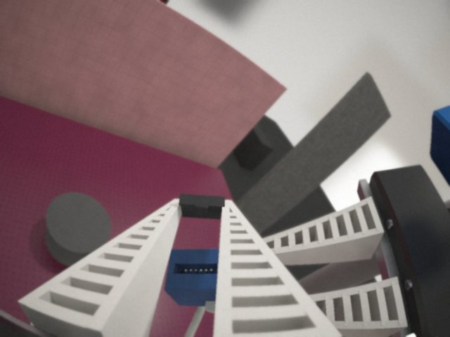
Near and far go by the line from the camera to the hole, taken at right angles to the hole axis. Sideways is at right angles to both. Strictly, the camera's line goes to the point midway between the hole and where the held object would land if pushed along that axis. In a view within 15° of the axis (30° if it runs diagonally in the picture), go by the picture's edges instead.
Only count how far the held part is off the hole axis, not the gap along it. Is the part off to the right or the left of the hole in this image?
The right

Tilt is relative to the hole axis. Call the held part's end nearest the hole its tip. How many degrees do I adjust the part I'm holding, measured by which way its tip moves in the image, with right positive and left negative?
6°

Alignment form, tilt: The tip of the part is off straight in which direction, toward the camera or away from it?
The tip is off straight by 18° away from the camera.

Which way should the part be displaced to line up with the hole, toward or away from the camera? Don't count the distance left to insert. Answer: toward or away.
toward

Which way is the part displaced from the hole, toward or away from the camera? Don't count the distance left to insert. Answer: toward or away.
away

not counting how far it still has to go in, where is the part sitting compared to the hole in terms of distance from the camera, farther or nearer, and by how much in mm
farther, 28 mm
